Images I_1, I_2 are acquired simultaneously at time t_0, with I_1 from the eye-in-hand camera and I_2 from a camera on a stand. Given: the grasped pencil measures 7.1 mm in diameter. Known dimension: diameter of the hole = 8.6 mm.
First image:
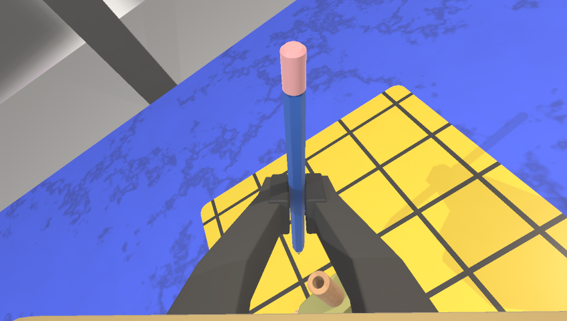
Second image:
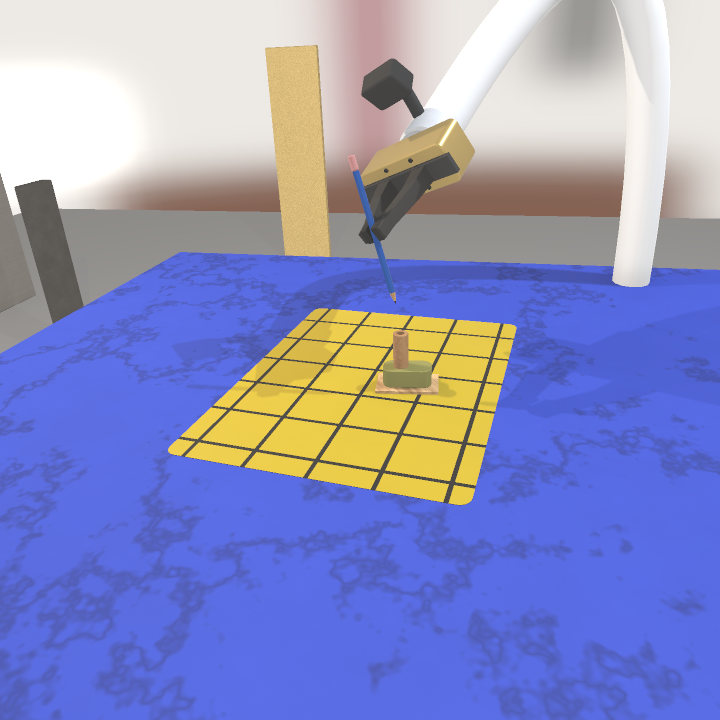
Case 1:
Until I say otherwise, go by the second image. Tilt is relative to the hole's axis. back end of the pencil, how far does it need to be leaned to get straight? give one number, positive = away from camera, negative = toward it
-14°
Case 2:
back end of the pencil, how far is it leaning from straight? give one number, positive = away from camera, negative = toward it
+14°
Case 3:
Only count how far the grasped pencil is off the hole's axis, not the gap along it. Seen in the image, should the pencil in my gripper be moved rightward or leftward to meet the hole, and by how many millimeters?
Rightward, 4.4 mm
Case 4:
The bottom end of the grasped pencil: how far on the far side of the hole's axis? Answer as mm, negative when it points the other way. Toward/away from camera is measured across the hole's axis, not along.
-6.3
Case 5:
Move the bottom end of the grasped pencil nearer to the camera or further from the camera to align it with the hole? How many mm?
Further, 6.3 mm
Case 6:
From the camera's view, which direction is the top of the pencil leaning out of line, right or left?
Left
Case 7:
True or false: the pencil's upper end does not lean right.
true
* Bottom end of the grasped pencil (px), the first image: [298, 254]
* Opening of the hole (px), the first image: [318, 282]
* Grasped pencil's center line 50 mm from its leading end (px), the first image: [297, 217]
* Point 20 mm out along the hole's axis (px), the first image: [308, 273]
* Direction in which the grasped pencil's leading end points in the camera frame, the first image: [0.05, 0.60, 0.80]
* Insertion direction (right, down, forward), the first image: [0.40, 0.56, 0.73]
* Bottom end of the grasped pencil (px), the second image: [395, 303]
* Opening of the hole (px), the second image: [400, 333]
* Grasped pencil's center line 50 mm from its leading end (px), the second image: [381, 255]
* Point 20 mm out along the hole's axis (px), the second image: [400, 315]
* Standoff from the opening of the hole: 34.9 mm
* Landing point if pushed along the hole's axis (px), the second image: [396, 335]
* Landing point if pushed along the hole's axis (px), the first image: [316, 271]
